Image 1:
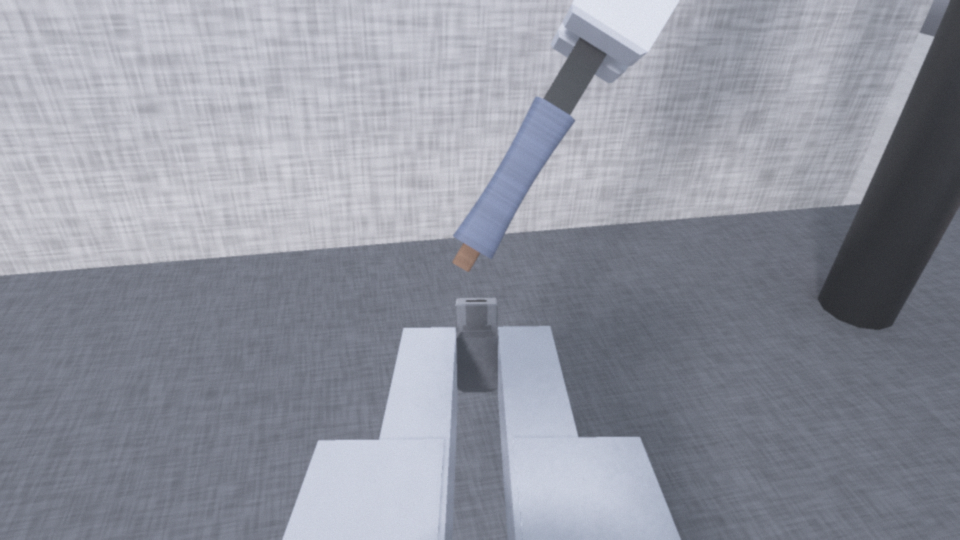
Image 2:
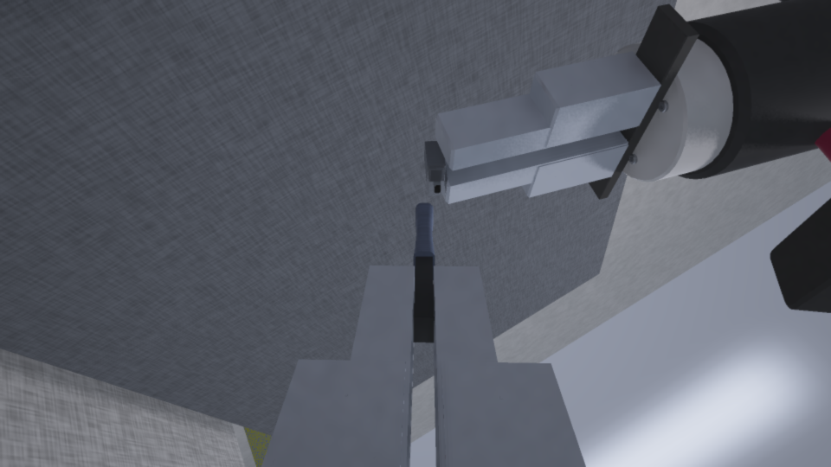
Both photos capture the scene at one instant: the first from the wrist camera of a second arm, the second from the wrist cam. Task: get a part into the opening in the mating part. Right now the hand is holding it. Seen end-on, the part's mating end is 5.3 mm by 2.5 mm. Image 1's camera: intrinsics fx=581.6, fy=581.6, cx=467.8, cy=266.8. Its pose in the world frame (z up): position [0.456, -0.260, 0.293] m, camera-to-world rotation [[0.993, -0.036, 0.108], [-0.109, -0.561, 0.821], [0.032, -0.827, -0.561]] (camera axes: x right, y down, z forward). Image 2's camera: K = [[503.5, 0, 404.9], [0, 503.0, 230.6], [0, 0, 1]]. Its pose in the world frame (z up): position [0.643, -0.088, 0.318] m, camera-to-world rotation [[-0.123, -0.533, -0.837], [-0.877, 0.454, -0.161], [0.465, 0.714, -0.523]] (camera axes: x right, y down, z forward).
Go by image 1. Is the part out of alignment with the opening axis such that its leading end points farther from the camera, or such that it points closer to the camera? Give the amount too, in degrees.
5° closer
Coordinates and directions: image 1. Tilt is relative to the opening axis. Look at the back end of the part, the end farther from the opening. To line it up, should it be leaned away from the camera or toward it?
Toward it
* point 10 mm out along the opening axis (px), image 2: (439, 208)
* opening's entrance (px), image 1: (476, 300)
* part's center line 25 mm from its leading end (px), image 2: (424, 236)
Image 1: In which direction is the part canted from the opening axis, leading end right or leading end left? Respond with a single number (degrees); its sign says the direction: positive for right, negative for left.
-32
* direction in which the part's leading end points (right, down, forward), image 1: [-0.51, 0.86, 0.07]
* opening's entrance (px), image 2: (437, 189)
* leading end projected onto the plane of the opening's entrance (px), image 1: (461, 296)
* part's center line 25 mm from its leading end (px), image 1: (508, 186)
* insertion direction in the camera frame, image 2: [-0.06, -0.84, 0.54]
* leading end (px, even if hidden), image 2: (424, 210)
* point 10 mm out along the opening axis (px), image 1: (475, 262)
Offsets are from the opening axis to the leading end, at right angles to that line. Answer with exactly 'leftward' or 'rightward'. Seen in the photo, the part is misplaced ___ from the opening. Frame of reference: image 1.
leftward
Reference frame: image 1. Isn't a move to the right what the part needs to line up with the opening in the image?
Yes
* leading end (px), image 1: (460, 267)
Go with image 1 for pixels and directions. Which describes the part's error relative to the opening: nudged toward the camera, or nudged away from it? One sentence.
It's nudged away from the camera.
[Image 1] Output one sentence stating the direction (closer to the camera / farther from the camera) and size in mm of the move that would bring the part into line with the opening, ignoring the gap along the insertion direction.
Move it 6 mm closer to the camera.
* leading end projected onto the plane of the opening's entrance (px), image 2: (423, 195)
